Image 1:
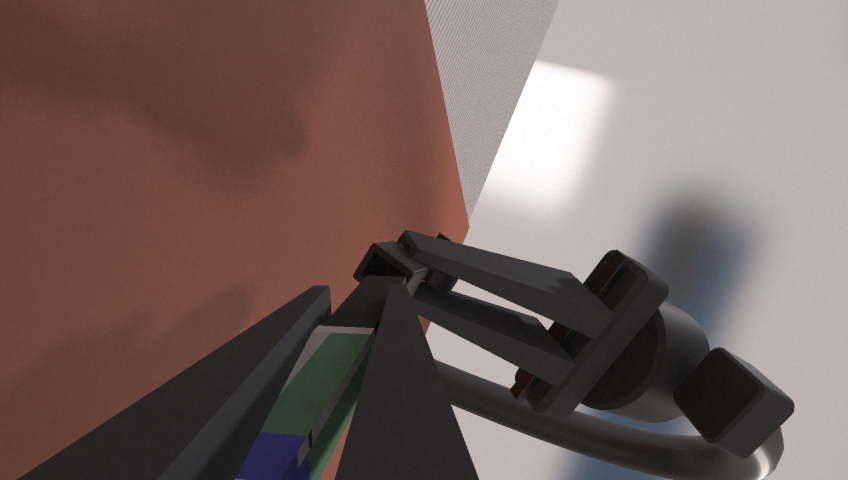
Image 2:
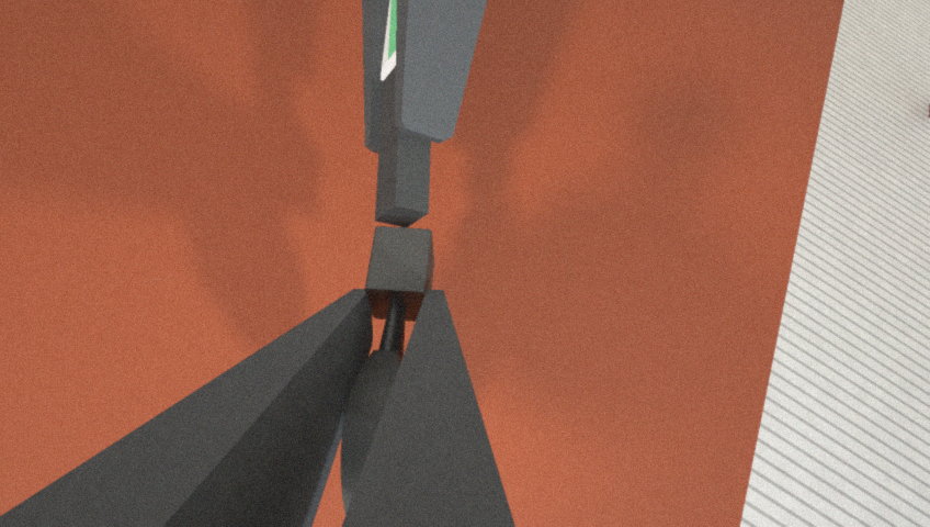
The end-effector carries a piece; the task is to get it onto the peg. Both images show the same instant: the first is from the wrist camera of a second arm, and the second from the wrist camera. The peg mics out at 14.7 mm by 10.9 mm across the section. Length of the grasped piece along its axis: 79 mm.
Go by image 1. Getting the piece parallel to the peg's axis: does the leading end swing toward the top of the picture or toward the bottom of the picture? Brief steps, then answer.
Leading end at (382, 274)
30 mm back along its center line: (408, 267)
If it were straight, that would be at (397, 255)
The difference has a component of 10.8 px toward the bottom of the picture
At about 2.19 px/mm, that's 10.8 / 2.19 = 4.9 mm
Its back end leans asin(4.9 / 30) = 9° that way, so its leading end points toward the top of the picture
Answer: down
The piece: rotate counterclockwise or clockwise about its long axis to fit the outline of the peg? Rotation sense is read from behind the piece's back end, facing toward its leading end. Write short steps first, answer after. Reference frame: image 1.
Across its leading end, its midline runs from (362, 259) to (403, 290)
Matched to the peg, that would run from (358, 273) to (407, 276)
So it's rolled about 32° counterclockwise
Answer: clockwise
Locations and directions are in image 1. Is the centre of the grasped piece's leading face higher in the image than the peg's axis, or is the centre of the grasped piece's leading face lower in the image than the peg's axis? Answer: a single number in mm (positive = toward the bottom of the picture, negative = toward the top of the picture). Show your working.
Leading end at (382, 274), peg at (386, 290)
Gap along the axis ≈ 7.3 mm
Pushed straight on, it lands at (378, 280)
Its miss has a component of 9.3 px toward the top of the picture
Scale that way ≈ 2.58 px/mm
Offset = 9.3 / 2.58 = 3.6 mm
Answer: -3.6
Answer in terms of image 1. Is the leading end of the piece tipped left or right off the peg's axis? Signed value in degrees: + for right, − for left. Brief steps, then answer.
Leading end at (382, 274)
30 mm back along its center line: (408, 267)
If it were straight, that would be at (397, 255)
The difference has a component of 10.8 px right
At about 2.23 px/mm, that's 10.8 / 2.23 = 4.8 mm
Its back end leans asin(4.8 / 30) = 9° that way, so its leading end points left
Answer: -9
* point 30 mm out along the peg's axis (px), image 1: (402, 268)
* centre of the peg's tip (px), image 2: (401, 217)
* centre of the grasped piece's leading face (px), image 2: (406, 245)
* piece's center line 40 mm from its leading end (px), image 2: (388, 371)
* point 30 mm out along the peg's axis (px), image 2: (396, 315)
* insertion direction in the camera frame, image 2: [0.01, -0.96, 0.27]
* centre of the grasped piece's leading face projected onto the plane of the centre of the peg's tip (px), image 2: (407, 222)
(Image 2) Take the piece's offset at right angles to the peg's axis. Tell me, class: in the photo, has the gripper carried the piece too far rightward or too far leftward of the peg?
It has carried it too far rightward.
